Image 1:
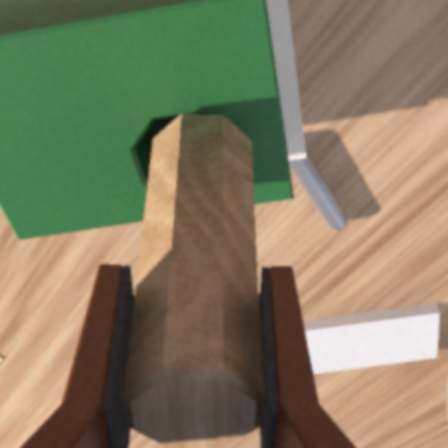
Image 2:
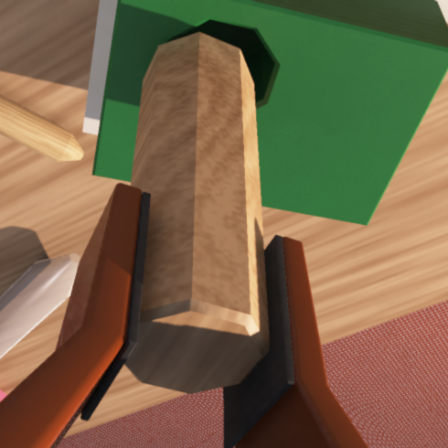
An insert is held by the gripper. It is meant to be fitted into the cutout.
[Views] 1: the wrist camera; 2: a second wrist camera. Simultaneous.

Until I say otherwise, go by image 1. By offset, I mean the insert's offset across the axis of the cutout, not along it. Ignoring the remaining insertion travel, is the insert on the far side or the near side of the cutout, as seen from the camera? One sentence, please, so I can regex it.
It is on the near side.
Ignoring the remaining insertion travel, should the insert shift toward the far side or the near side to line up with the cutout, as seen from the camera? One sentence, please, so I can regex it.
It should shift toward the far side.
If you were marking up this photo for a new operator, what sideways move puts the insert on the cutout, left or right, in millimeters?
Left, 4 mm
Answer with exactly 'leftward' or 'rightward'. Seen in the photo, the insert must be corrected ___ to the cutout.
leftward
